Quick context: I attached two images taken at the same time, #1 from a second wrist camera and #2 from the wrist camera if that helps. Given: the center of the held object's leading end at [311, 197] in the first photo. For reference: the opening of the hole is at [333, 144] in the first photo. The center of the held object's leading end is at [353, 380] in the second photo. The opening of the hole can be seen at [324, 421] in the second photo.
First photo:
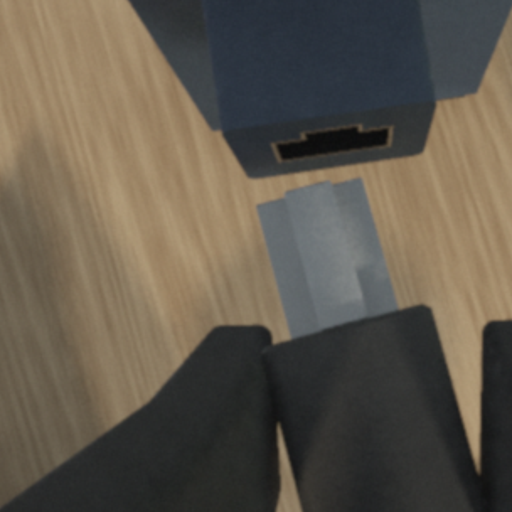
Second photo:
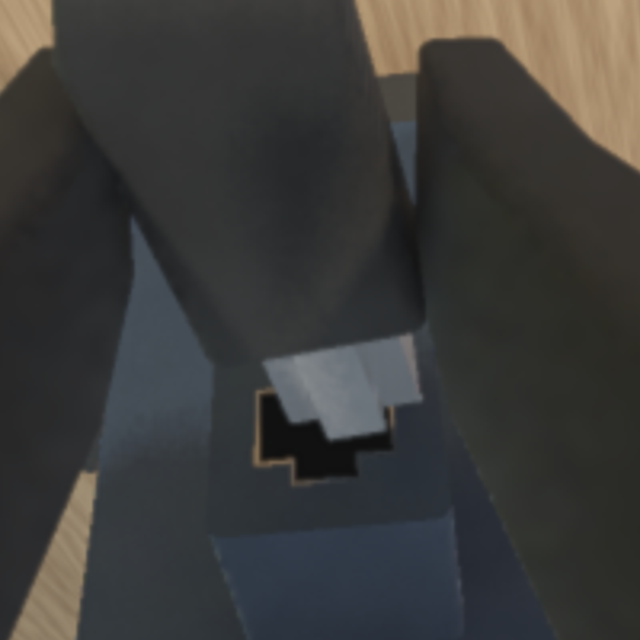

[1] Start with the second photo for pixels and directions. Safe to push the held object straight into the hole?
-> Not yet. Tilt the held object's back end 6° right, pivoting on its leading end. Move the held object 3.3 mm left. Then guide it straight in.
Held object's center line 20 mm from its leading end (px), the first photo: [359, 373]
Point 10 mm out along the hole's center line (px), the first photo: [347, 233]
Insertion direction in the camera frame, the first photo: [-0.16, -0.99, 0.06]
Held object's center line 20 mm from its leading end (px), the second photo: [299, 242]
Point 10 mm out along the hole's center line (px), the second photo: [310, 356]
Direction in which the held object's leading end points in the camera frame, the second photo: [0.24, 0.74, 0.63]
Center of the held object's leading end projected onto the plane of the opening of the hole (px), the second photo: [359, 414]
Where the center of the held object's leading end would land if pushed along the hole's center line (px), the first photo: [303, 149]
